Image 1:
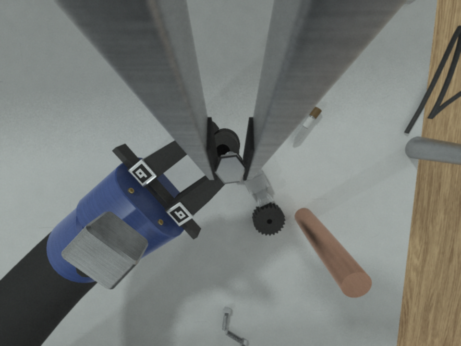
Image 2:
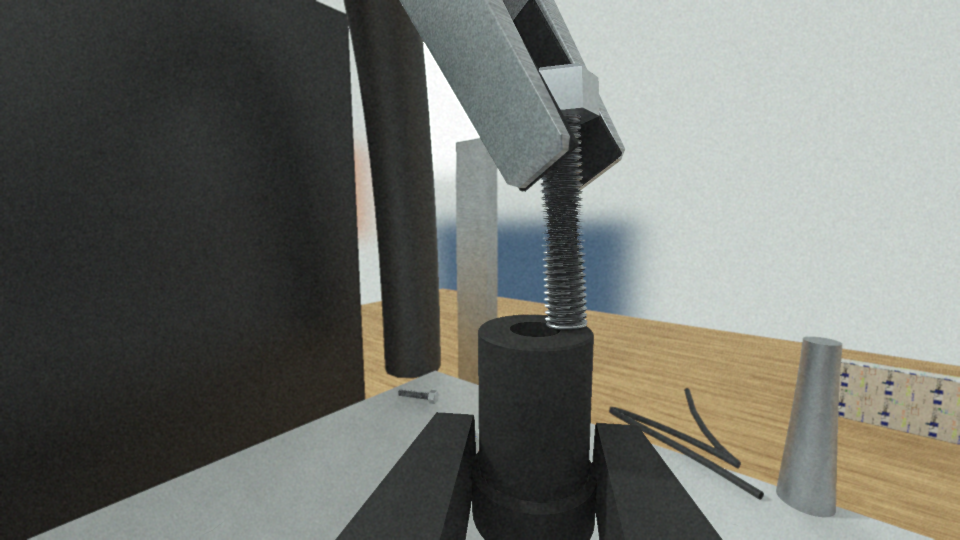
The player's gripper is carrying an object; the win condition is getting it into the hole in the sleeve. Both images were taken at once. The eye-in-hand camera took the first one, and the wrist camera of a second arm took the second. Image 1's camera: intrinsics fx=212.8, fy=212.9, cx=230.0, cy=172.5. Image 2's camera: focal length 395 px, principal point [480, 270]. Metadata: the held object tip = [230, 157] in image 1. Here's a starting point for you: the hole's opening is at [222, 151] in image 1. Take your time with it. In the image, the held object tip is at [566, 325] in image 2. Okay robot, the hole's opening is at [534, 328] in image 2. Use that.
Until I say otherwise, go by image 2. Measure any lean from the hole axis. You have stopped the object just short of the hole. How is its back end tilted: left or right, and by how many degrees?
Left, 3°
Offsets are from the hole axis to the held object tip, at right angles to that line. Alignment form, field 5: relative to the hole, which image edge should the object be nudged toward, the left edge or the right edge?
Left edge
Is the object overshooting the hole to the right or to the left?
right
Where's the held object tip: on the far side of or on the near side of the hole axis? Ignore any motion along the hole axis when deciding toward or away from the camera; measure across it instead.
far side
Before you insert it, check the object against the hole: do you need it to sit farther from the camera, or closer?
Closer
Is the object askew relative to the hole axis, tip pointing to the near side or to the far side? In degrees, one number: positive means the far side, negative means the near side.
-3
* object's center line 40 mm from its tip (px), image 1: [230, 167]
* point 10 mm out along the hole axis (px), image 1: [222, 154]
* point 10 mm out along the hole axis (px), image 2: [535, 277]
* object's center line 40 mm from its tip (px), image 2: [558, 109]
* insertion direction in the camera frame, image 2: [0.01, 0.99, 0.15]
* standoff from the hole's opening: 0.4 mm
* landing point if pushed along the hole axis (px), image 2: [566, 327]
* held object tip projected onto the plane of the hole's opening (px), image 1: [230, 157]
